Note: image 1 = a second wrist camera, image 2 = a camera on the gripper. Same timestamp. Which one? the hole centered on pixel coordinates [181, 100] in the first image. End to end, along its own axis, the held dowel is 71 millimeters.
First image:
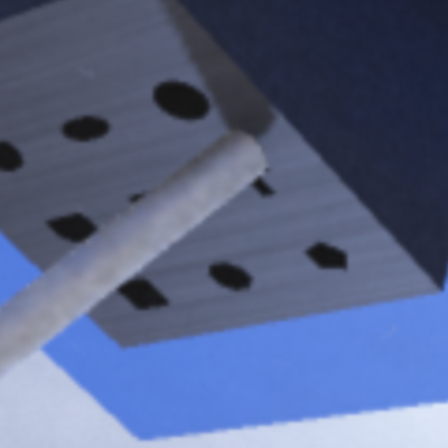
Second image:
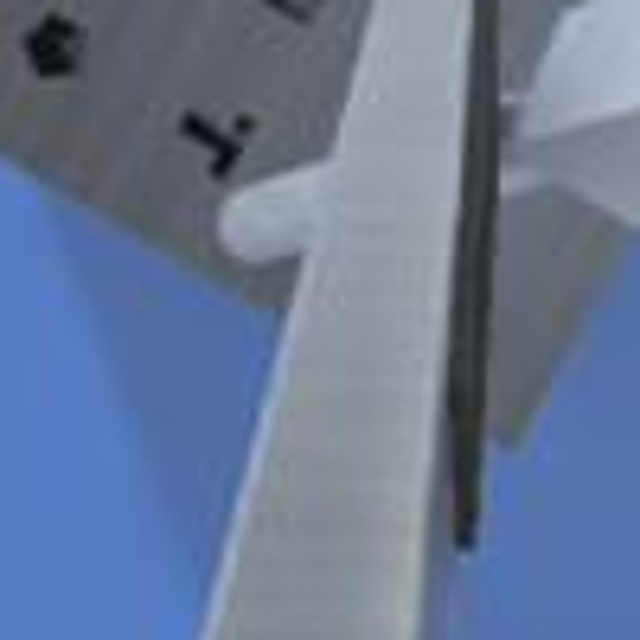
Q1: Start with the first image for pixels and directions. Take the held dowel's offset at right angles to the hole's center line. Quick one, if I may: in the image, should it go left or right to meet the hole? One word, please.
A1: left
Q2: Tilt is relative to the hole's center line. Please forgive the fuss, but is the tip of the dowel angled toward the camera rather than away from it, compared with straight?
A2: Yes
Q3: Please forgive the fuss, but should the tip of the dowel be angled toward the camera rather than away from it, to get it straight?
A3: No
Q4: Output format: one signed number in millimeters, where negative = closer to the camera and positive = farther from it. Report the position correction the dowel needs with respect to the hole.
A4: -1.6
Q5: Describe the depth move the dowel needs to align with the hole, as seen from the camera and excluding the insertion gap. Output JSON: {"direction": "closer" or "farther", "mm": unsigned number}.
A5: {"direction": "closer", "mm": 1.6}
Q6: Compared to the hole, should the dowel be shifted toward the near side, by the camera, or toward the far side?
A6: Toward the near side, 1.6 mm.
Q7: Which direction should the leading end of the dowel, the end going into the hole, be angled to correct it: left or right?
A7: left
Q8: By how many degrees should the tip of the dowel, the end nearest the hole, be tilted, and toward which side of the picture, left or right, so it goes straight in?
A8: 28° to the left
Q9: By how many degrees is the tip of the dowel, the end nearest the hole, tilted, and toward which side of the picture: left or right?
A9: 28° to the right
